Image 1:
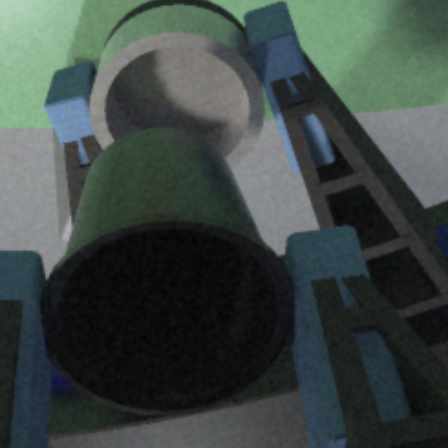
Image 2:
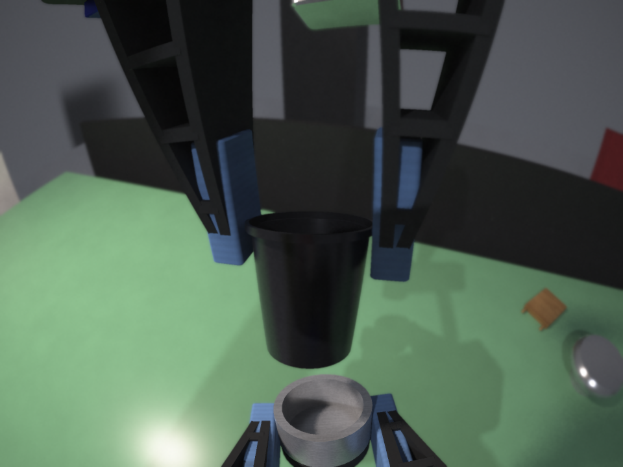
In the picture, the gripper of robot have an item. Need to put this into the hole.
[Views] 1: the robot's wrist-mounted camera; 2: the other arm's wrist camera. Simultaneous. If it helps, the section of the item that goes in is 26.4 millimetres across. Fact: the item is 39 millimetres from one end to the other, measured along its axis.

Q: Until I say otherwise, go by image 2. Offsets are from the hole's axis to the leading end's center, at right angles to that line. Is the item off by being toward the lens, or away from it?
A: Toward the lens, 1 mm.
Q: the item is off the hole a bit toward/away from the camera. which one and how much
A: toward, 1 mm
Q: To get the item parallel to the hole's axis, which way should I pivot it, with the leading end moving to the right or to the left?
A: Right
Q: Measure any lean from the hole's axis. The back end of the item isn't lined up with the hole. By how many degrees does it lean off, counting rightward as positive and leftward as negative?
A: +5°
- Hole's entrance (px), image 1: [177, 112]
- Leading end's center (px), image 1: [160, 193]
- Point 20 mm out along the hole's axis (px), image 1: [174, 160]
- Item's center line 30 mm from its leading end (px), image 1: [166, 291]
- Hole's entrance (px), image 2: [322, 404]
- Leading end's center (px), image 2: [309, 343]
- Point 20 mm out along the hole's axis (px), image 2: [319, 362]
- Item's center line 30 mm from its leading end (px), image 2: [310, 251]
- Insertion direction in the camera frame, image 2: [0.07, 0.97, 0.23]
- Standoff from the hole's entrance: 29 mm
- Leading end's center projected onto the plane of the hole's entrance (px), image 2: [315, 407]
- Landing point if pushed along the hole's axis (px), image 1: [165, 121]
